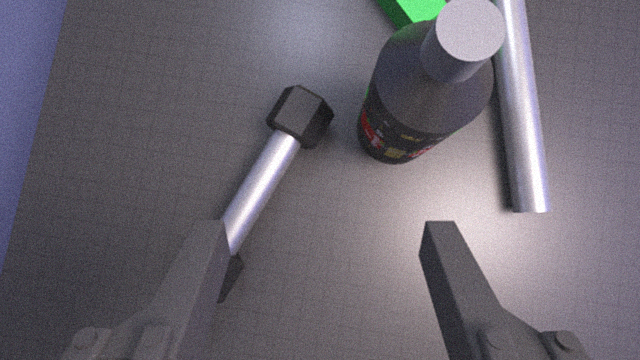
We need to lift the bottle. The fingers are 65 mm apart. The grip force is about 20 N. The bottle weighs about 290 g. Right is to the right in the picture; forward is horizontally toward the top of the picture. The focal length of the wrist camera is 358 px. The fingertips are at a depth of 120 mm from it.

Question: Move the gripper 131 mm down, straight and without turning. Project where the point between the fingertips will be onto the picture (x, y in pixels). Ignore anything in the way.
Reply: [324, 228]

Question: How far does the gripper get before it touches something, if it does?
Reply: All the way

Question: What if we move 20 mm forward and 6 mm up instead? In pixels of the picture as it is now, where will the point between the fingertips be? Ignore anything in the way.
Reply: [324, 178]

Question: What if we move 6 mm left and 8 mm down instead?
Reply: [307, 237]
